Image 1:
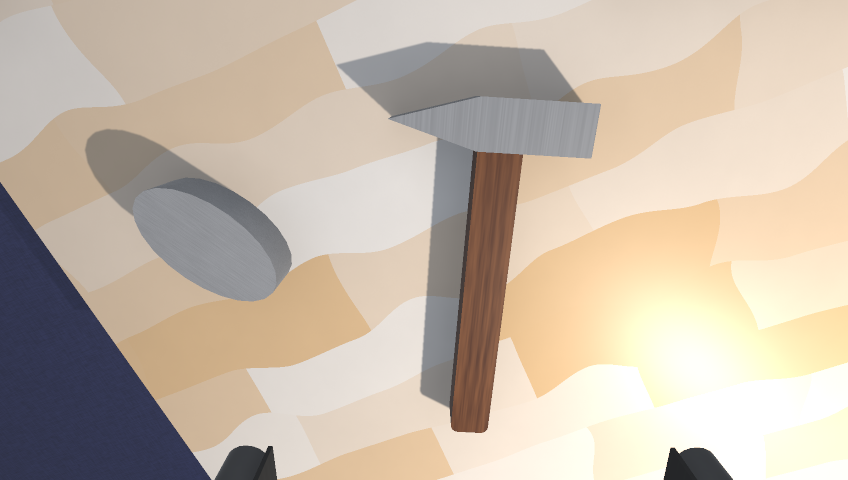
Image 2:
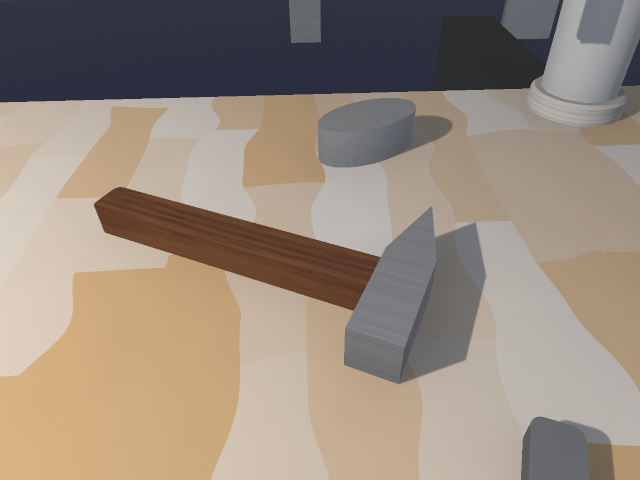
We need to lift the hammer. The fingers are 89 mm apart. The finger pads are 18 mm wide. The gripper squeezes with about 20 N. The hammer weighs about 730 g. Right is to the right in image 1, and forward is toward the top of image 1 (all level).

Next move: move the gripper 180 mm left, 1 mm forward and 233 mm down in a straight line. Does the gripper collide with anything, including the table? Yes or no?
Yes
